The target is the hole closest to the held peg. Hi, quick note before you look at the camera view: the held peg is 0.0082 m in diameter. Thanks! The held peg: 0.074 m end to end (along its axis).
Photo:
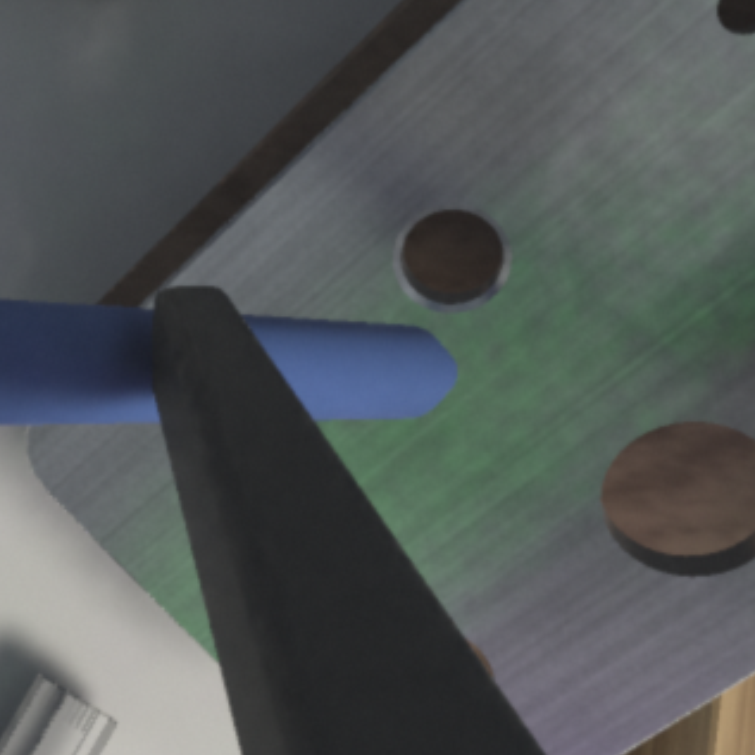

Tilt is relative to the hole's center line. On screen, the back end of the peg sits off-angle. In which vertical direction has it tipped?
Up
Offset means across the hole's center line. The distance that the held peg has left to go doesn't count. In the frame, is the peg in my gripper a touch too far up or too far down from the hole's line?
down
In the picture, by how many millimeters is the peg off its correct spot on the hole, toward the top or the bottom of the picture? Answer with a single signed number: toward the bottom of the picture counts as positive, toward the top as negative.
+5 mm
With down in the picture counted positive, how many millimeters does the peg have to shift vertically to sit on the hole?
-5 mm
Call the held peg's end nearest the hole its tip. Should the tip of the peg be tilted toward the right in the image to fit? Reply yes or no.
no
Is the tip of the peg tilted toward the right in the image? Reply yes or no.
yes
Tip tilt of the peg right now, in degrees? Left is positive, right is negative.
-30°
